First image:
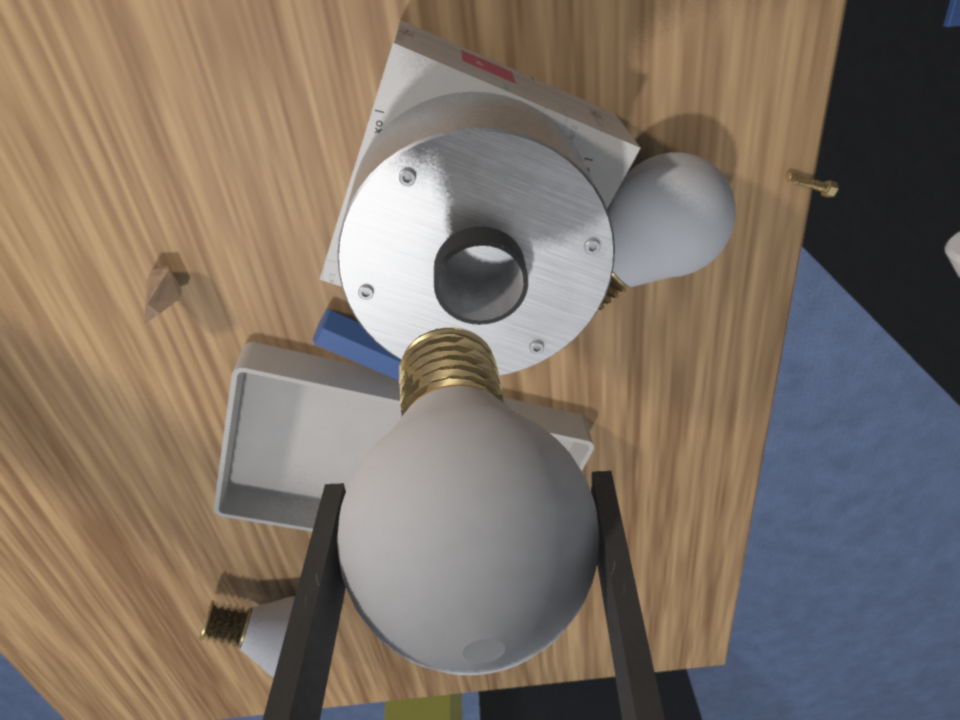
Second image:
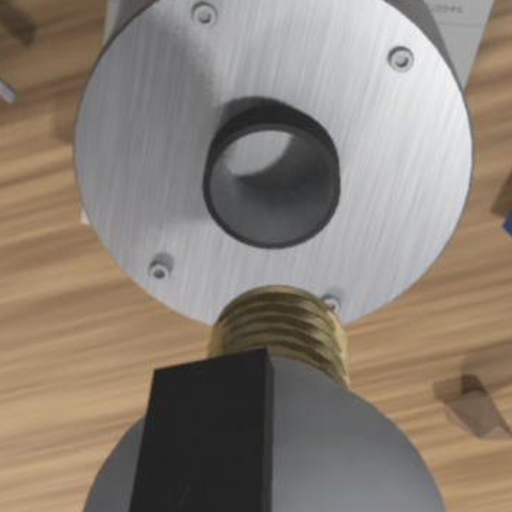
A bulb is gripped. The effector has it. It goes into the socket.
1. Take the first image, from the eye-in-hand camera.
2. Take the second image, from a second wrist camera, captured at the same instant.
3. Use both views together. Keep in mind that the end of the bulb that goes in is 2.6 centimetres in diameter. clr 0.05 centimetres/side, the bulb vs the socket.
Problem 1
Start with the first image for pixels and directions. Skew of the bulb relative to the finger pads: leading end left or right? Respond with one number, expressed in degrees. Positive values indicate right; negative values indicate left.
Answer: -6.8

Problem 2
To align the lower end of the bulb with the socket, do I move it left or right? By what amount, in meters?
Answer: right, 0.011 m

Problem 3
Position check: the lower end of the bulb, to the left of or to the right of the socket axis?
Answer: left
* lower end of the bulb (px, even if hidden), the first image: (447, 365)
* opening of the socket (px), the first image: (481, 284)
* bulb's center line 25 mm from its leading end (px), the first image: (455, 427)
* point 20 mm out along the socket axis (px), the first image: (484, 317)
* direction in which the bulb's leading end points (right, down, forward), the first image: [-0.11, -0.58, 0.81]
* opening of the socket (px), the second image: (271, 188)
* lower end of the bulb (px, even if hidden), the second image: (278, 341)
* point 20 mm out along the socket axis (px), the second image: (269, 232)
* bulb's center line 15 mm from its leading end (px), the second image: (275, 386)
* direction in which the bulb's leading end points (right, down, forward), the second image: [0.03, -0.48, 0.88]
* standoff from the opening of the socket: 0.043 m
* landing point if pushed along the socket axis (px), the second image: (282, 233)
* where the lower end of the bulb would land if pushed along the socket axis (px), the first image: (446, 286)
